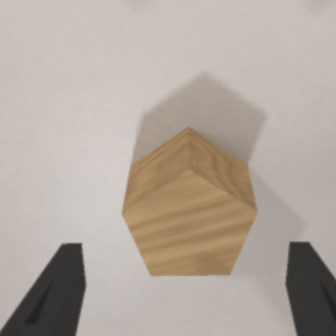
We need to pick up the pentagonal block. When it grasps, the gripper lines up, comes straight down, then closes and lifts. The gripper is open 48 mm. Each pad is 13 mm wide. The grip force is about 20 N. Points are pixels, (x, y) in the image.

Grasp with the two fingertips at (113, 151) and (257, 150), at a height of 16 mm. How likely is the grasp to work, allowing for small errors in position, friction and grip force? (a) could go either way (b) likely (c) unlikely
c
